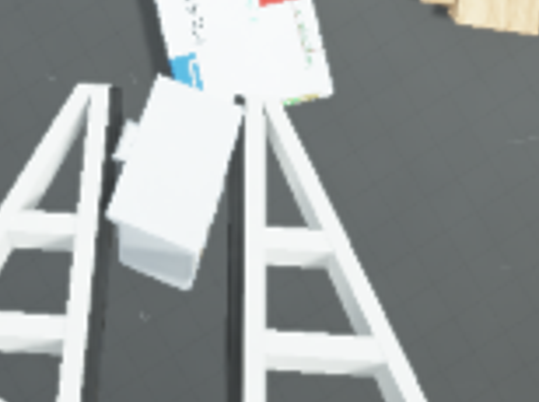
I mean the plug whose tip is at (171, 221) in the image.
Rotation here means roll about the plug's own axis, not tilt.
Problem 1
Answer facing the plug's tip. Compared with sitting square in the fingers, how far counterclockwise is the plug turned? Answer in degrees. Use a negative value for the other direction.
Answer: 17
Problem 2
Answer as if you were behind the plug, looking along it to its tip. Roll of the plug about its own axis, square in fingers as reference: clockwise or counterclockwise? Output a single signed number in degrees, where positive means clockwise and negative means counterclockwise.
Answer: 17
